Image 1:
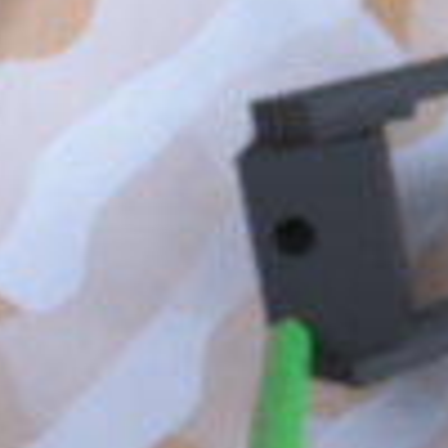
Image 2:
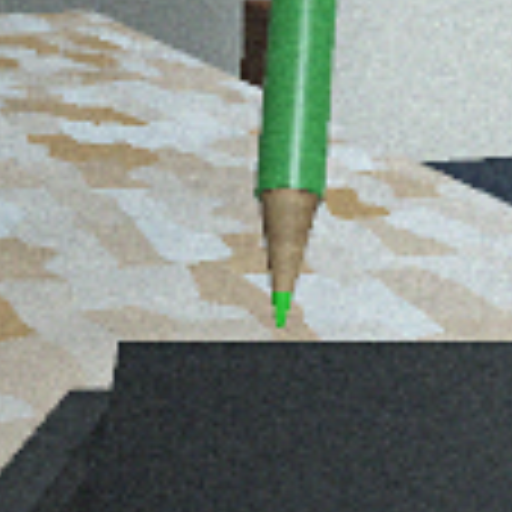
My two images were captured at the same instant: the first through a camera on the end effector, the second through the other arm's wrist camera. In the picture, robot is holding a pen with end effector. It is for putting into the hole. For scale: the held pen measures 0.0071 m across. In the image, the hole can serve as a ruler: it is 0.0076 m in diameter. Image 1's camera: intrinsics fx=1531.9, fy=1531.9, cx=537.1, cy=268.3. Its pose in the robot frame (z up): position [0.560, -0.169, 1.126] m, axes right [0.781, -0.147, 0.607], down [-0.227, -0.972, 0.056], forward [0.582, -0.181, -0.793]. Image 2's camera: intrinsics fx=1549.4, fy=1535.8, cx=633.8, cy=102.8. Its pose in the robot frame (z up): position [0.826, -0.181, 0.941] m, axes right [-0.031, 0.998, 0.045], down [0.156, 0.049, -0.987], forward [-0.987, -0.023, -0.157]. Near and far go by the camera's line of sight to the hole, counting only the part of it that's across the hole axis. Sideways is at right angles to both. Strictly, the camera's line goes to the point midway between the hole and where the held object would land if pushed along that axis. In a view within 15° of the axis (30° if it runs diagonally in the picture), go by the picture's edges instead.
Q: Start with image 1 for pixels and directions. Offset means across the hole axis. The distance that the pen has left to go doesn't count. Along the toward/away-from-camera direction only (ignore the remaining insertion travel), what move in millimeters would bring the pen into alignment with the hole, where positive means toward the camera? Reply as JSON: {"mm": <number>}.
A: {"mm": 12.0}
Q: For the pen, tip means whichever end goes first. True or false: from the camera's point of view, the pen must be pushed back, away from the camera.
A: False
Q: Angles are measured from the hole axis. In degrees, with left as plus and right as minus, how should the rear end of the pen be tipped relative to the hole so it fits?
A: +4°
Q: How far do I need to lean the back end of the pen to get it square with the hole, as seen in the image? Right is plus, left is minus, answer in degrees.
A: -4°
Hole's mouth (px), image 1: (294, 237)
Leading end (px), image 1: (289, 321)
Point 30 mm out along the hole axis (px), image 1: (272, 277)
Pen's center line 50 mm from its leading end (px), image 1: (278, 415)
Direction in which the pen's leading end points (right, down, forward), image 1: [-0.12, -0.23, 0.96]
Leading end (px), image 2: (279, 327)
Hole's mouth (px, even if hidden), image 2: (401, 392)
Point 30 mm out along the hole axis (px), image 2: (420, 116)
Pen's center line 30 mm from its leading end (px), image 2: (300, 55)
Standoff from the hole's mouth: 7.4 mm
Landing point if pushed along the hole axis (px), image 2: (272, 399)
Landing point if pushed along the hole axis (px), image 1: (294, 310)
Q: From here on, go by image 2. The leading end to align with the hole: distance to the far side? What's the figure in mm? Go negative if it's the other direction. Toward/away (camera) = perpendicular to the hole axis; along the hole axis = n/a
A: -4.8
